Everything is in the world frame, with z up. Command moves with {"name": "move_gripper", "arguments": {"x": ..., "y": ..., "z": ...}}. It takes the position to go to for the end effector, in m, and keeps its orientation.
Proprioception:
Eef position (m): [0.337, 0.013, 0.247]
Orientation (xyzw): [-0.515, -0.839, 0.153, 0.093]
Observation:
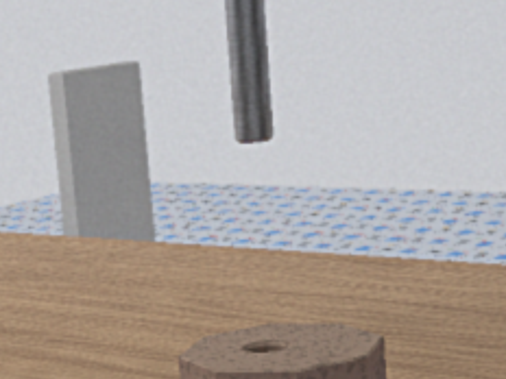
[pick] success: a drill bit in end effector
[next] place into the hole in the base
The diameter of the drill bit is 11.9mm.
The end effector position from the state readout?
[0.337, 0.013, 0.247]
